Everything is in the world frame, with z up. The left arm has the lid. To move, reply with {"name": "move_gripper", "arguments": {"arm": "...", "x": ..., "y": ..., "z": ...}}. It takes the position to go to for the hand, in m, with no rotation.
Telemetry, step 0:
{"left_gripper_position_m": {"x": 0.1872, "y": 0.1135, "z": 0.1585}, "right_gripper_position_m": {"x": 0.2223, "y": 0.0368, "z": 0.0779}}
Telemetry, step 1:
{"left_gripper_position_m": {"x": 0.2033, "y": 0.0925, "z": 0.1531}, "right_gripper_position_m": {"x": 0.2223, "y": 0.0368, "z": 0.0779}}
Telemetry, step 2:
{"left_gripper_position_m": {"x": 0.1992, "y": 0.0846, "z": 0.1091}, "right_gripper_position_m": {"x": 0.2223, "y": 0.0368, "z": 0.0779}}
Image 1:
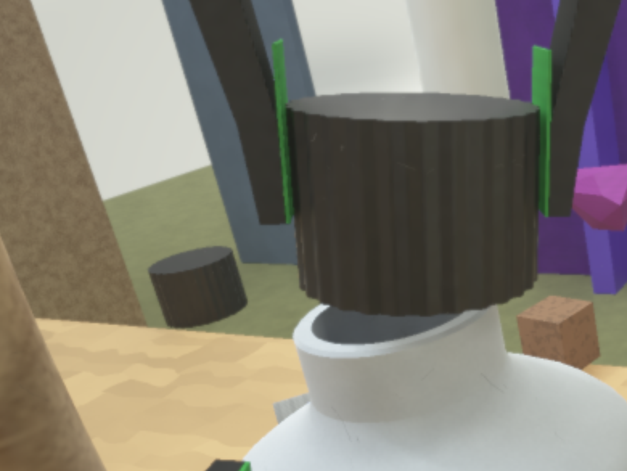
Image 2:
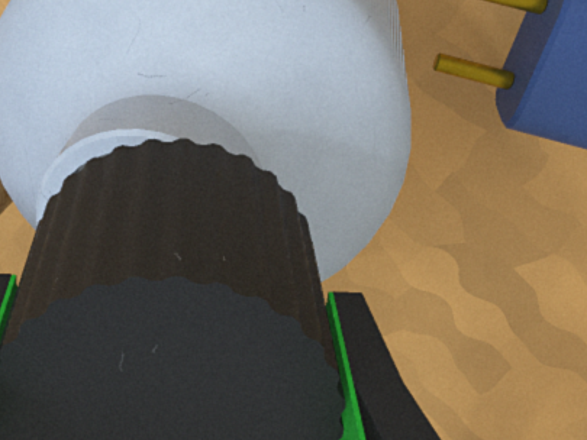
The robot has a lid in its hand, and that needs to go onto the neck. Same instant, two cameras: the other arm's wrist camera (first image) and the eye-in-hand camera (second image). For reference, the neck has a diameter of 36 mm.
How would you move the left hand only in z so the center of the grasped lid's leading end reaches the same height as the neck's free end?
{"name": "move_gripper", "arguments": {"arm": "left", "x": 0.1992, "y": 0.0846, "z": 0.1041}}

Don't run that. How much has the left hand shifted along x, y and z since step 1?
{"x": -0.0041, "y": -0.0079, "z": -0.0440}
